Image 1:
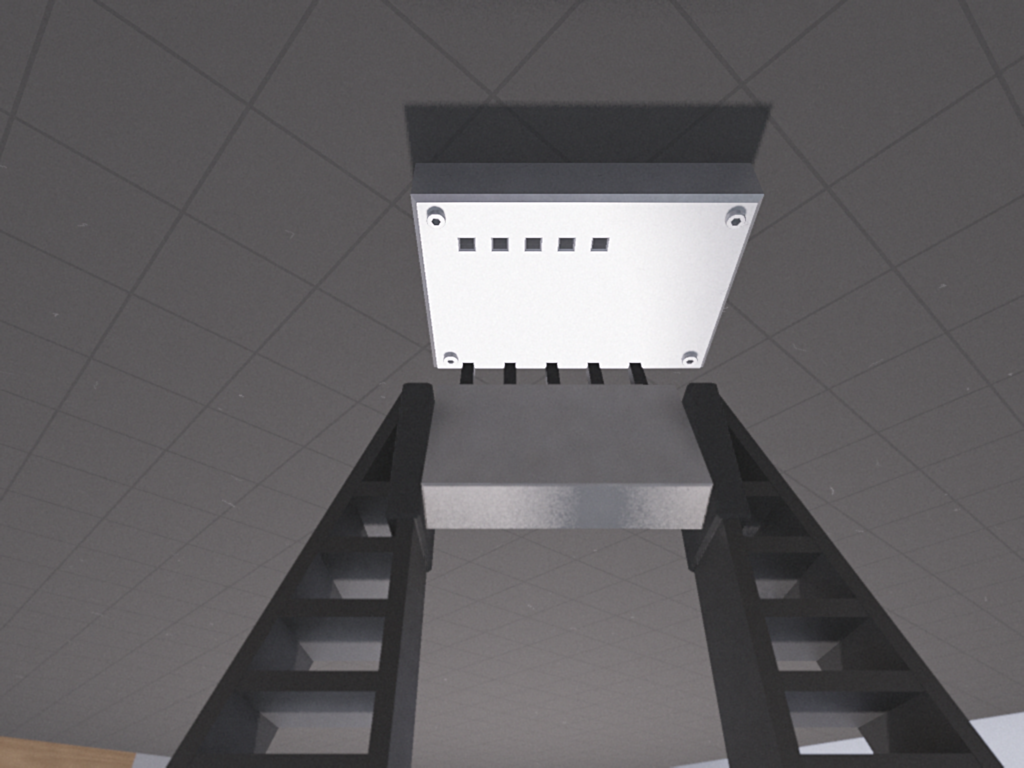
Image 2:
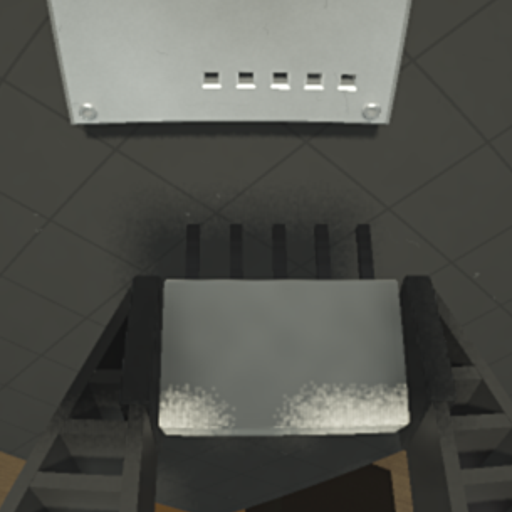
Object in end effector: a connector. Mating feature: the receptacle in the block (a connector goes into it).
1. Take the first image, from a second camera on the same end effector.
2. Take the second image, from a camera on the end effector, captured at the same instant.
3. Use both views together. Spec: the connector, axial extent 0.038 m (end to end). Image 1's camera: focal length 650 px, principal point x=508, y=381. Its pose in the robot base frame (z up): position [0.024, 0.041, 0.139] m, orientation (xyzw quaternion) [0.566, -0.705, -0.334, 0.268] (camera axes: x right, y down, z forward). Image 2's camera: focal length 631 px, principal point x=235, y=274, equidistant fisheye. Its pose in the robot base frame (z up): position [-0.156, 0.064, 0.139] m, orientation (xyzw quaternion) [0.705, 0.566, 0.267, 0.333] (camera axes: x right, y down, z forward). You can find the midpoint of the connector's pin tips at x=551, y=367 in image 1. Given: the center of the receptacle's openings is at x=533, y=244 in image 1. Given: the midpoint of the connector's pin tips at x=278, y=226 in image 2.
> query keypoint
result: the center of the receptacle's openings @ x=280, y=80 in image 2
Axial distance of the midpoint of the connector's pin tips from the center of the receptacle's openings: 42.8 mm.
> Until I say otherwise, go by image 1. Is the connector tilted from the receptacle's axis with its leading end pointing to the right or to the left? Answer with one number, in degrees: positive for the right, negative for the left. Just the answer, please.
-1

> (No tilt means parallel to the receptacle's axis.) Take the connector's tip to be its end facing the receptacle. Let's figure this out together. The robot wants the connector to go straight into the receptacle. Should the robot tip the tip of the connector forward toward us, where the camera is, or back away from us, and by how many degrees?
Forward toward us, 17 degrees.

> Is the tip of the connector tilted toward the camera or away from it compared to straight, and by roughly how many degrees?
Away from the camera, 17°

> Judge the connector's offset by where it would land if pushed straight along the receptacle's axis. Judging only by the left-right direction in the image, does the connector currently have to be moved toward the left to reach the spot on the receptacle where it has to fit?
Yes

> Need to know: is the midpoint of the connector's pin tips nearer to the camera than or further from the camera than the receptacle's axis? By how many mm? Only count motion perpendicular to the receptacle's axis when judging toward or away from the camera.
4.6 mm nearer
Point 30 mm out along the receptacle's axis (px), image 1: x=536, y=335
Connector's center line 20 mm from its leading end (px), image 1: x=557, y=430
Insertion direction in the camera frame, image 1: [0.00, -0.77, 0.63]
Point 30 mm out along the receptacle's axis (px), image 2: x=288, y=163
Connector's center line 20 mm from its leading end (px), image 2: x=281, y=328
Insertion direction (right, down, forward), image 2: [0.00, -0.77, 0.64]
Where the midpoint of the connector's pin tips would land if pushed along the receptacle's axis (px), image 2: x=269, y=96
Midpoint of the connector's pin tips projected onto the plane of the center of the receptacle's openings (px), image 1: x=543, y=228

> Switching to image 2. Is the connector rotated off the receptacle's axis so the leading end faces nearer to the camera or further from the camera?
Nearer

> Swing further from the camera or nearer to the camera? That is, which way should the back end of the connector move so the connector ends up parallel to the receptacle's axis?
Nearer
